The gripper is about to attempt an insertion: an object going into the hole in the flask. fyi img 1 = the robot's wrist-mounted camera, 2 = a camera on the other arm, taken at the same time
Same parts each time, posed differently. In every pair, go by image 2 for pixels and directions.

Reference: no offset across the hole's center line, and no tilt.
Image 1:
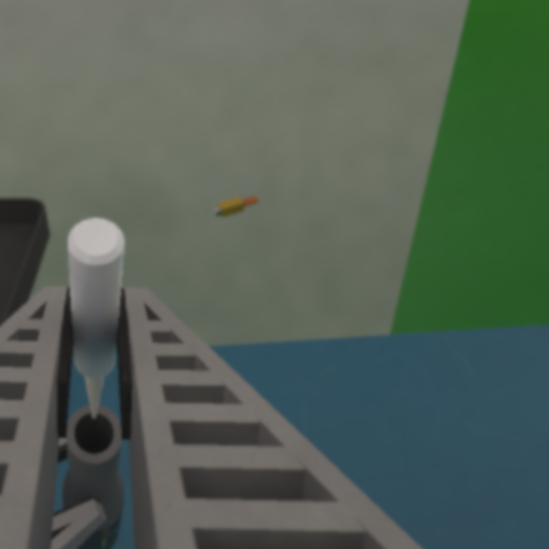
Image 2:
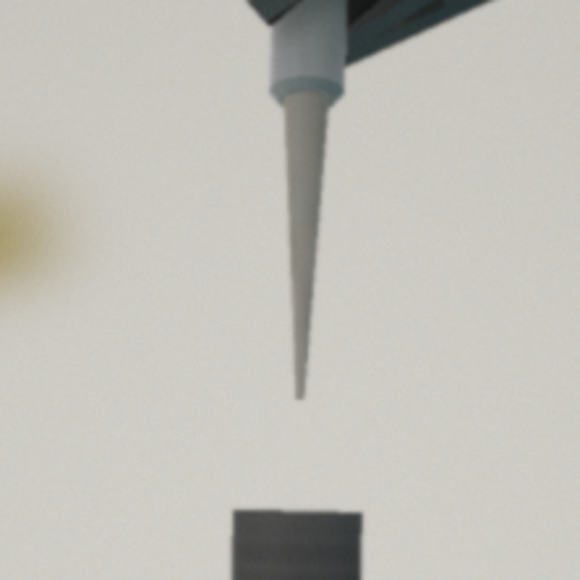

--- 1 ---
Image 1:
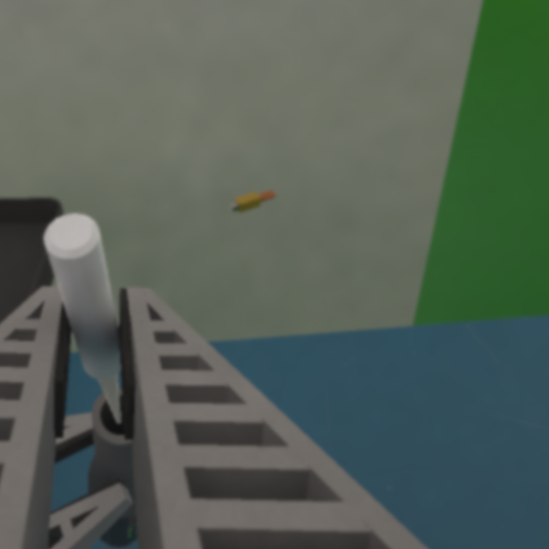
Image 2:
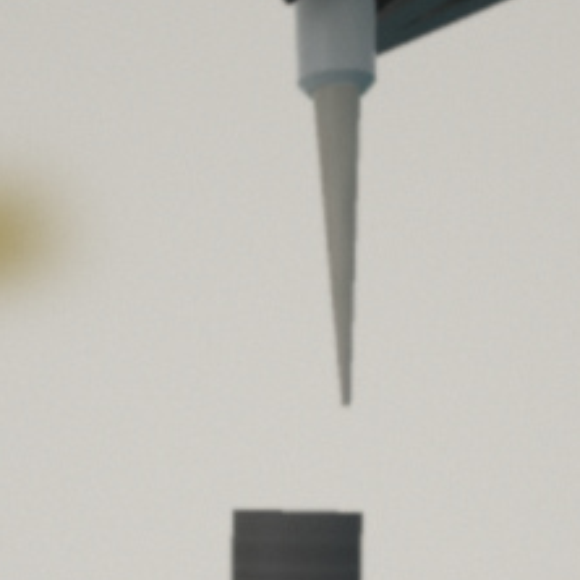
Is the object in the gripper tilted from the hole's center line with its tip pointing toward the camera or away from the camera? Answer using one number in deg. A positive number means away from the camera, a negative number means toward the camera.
5

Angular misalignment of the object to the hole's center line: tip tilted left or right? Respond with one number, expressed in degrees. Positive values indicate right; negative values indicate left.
3

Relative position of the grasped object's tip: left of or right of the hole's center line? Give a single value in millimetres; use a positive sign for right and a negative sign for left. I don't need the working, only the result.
5

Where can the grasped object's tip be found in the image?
[346, 406]

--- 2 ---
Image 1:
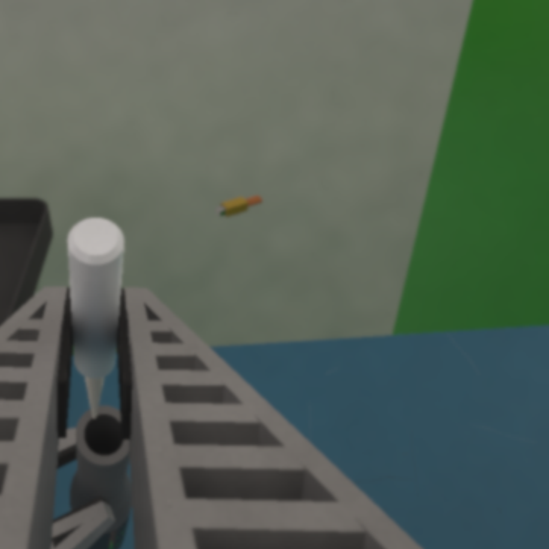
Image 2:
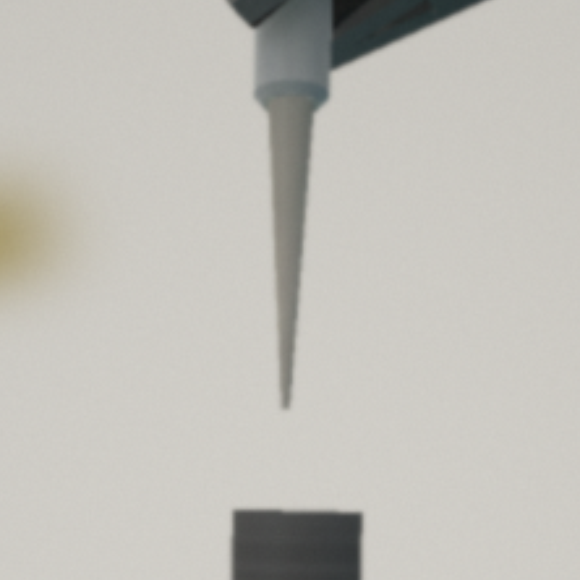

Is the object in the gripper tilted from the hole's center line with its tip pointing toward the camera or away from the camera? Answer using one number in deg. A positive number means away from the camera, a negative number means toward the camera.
0

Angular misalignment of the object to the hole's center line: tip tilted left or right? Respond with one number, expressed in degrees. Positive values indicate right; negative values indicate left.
0

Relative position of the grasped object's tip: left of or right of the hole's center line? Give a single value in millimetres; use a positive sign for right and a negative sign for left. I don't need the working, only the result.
-2

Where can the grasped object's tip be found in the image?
[285, 408]

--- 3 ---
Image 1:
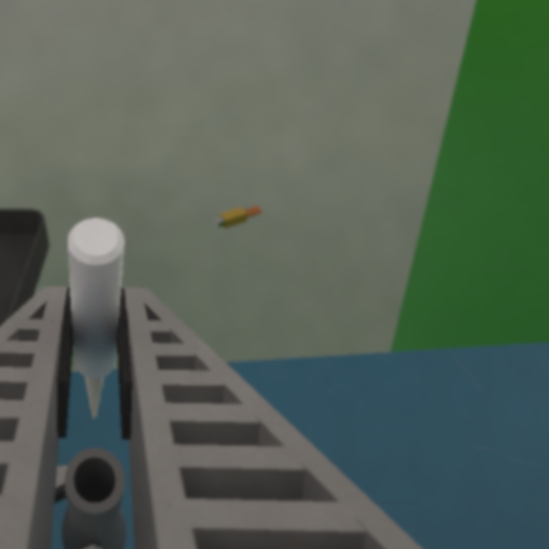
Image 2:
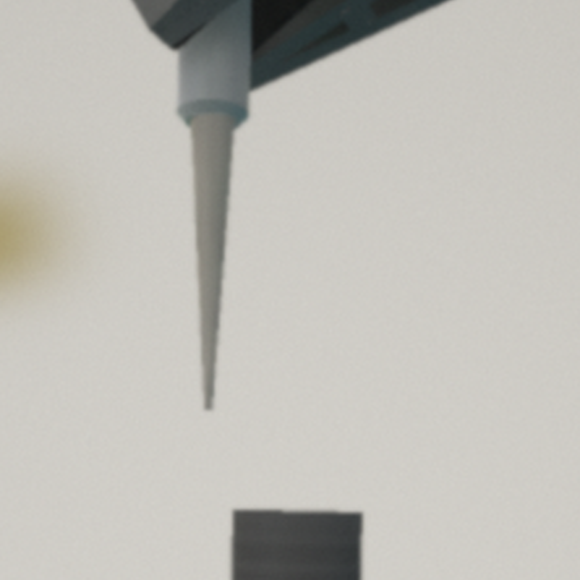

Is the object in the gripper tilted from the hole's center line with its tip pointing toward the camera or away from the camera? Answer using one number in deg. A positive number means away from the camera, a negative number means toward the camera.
0

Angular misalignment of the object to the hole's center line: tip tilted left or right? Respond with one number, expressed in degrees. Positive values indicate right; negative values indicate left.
0

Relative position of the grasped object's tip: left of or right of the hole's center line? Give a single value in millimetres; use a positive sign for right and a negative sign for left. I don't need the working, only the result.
-11

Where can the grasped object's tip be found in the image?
[208, 409]

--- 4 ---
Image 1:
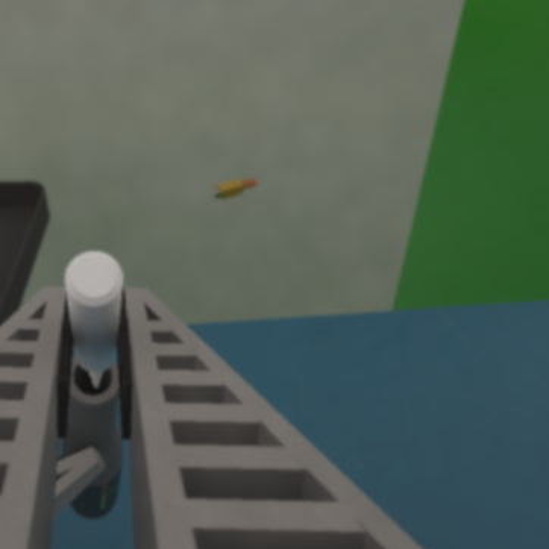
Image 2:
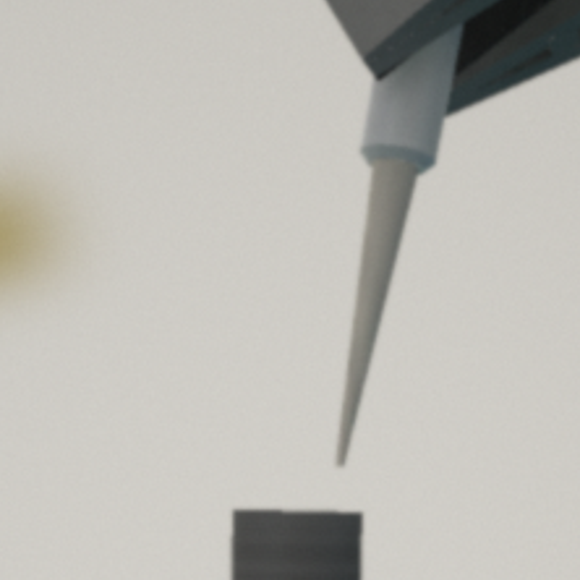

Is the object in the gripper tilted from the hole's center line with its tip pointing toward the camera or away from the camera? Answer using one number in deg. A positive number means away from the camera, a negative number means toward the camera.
4

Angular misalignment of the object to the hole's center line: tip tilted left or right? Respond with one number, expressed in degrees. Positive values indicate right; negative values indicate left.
-9

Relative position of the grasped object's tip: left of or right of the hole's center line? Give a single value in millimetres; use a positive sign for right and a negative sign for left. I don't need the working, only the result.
5

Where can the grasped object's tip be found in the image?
[339, 466]

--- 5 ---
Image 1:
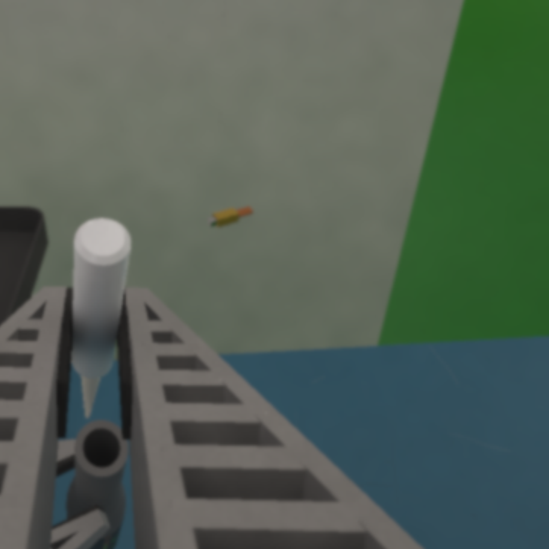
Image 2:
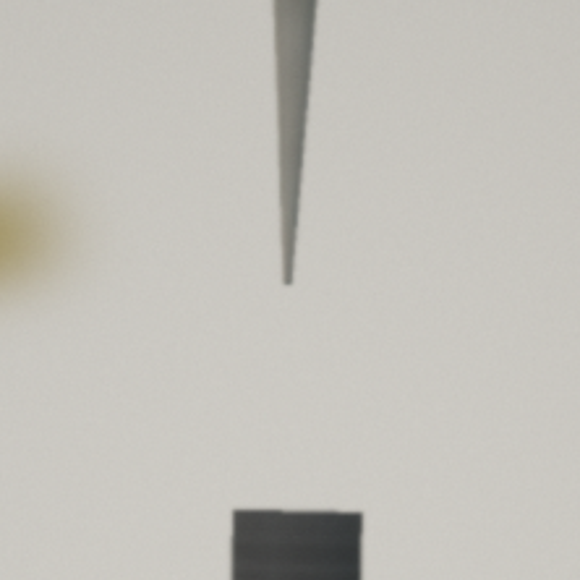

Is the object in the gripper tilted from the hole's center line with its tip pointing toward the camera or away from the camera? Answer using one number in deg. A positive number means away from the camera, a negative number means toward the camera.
-1

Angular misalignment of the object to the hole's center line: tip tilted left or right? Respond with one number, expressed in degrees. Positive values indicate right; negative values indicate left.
0

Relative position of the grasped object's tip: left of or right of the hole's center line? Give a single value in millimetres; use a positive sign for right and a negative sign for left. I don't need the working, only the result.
-2

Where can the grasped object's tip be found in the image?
[287, 283]
